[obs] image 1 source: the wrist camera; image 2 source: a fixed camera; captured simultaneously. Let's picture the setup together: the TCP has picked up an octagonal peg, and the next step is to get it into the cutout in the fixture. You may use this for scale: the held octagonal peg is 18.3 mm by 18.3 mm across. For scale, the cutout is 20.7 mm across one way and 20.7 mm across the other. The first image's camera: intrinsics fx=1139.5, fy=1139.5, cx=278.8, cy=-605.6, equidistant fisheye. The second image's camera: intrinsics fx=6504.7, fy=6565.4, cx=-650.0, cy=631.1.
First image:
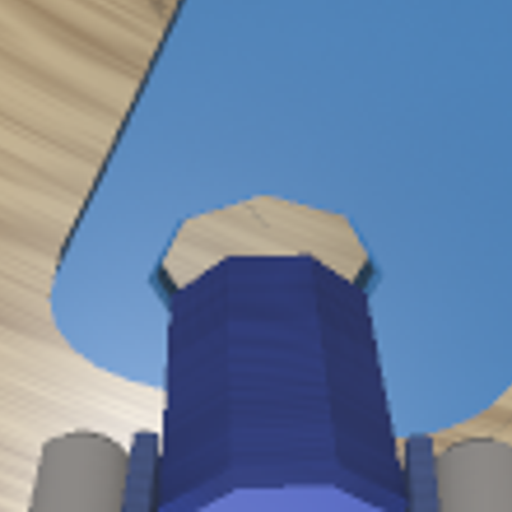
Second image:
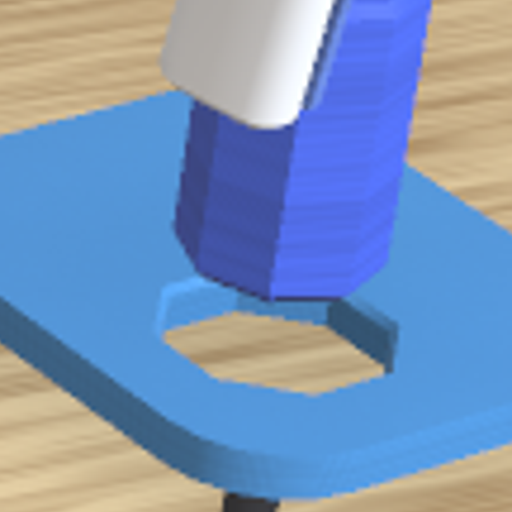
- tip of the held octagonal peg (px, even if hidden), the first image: (268, 315)
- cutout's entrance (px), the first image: (266, 279)
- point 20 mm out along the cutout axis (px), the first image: (275, 410)
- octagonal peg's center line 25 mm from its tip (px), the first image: (280, 499)
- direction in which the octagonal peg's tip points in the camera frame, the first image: [-0.05, 0.08, 1.00]
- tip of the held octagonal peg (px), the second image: (277, 258)
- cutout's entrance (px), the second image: (276, 329)
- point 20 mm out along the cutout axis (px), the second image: (307, 136)
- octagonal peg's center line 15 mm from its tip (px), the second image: (301, 112)
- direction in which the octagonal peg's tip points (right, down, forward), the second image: [-0.07, 0.84, 0.53]
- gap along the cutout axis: 7.1 mm
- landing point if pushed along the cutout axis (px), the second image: (266, 325)
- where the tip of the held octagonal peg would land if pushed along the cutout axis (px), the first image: (265, 273)

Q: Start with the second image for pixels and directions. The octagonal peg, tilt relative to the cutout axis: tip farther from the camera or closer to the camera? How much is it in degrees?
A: 0 degrees

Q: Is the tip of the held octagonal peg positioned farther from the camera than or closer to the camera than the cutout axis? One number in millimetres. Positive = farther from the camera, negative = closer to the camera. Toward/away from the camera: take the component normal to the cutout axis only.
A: 0.3
